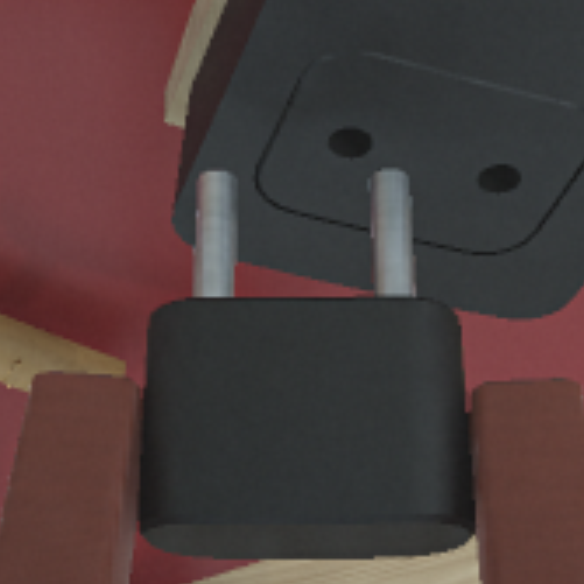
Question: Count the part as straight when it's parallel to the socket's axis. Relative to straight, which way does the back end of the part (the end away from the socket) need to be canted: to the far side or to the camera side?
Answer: Camera side

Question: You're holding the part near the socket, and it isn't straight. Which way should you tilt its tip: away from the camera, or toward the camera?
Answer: away

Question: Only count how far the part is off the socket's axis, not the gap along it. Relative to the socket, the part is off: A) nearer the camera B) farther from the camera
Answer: A

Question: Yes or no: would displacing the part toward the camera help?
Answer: No

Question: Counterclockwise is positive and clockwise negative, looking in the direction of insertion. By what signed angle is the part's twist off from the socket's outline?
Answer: +20.6°

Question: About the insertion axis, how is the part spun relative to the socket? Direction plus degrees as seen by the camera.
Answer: CCW 20.6°

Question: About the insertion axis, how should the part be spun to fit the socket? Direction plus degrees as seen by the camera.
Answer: CW 20.6°

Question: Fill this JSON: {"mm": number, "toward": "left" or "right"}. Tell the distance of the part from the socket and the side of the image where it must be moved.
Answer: {"mm": 14.0, "toward": "right"}

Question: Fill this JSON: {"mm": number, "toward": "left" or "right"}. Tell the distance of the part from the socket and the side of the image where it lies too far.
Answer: {"mm": 14.0, "toward": "left"}
